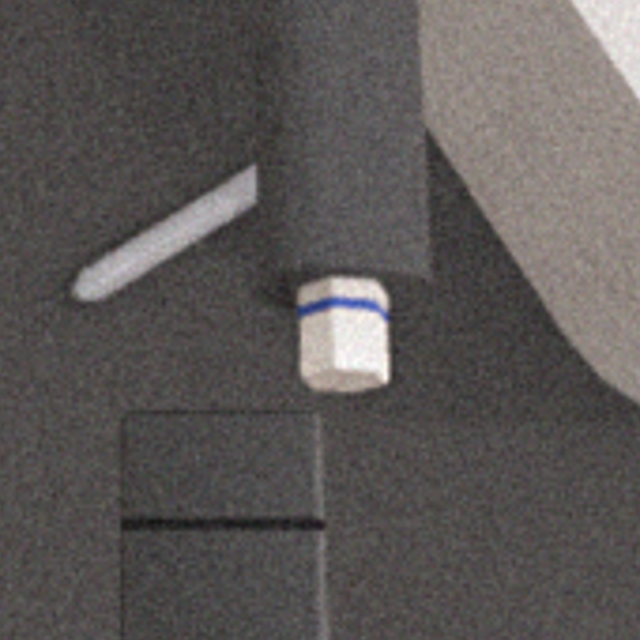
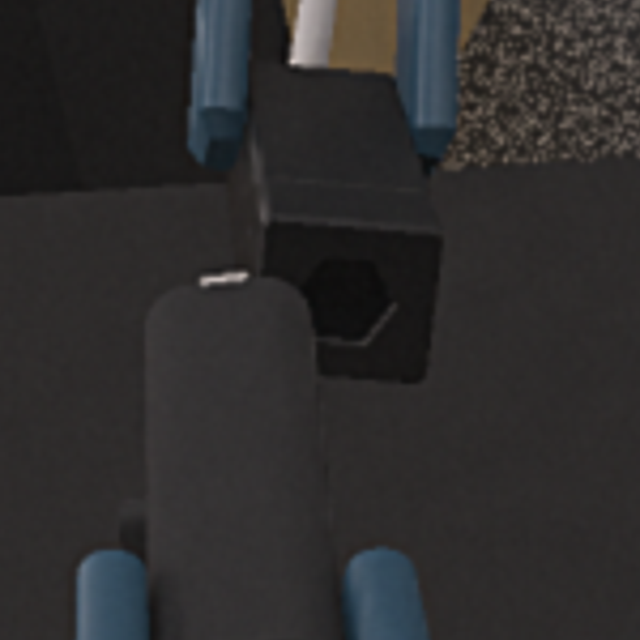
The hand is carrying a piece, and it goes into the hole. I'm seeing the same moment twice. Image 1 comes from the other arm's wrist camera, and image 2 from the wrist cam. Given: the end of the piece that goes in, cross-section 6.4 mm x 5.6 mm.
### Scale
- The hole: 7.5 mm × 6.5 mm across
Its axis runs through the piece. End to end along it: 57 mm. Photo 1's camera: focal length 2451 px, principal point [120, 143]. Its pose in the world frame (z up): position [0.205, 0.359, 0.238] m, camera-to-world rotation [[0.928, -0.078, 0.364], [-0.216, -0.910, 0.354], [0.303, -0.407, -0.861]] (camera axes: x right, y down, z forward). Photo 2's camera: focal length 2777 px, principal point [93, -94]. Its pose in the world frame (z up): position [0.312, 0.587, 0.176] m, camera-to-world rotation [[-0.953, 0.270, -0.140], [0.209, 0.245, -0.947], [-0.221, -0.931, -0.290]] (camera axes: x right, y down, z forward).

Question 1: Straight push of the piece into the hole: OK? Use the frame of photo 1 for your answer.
Not yet. Twist the piece 13° clockwise, as seen from its rear end. Shift the piece 9 mm to the left. Then guide it straight in.
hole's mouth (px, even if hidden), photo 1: [218, 433]
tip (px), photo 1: [344, 379]
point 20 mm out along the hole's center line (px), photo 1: [214, 170]
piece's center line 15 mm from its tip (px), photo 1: [340, 183]
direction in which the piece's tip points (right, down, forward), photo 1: [-0.02, 0.92, -0.38]
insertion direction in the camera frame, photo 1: [0.00, 0.92, -0.38]
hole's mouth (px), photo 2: [344, 301]
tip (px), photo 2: [228, 309]
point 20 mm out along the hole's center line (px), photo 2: [367, 415]
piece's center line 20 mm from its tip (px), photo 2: [234, 426]
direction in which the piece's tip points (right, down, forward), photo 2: [0.02, -0.25, 0.97]
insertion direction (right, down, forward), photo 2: [0.01, -0.25, 0.97]
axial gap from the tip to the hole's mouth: 4 mm
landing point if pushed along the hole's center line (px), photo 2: [226, 289]
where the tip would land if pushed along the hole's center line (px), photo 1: [346, 433]

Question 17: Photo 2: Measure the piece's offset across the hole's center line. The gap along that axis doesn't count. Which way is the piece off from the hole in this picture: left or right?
left

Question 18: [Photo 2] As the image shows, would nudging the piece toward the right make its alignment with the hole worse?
No
